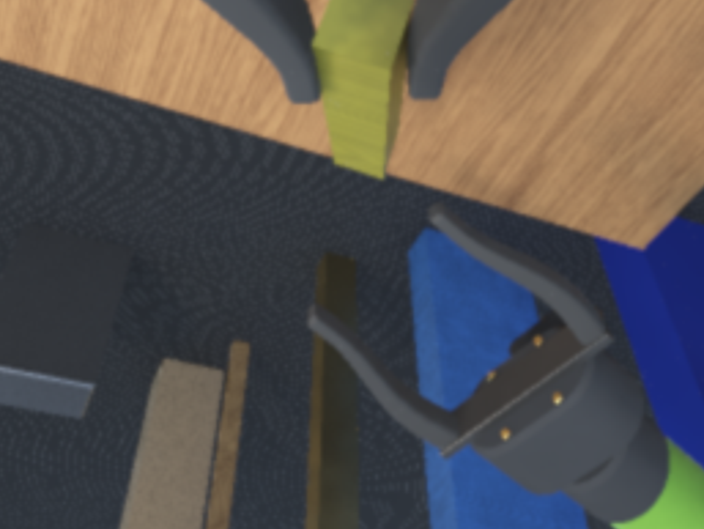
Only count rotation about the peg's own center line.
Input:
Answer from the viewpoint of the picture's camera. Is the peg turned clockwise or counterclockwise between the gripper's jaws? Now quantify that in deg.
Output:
20° clockwise

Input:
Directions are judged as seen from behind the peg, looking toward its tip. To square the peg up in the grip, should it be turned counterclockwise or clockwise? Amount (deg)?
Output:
20° counterclockwise

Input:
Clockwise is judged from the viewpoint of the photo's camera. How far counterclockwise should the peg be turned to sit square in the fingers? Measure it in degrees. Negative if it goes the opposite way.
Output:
20

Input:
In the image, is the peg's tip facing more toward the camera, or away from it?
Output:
Away

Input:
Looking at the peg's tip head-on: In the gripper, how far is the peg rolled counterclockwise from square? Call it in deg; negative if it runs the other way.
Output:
20
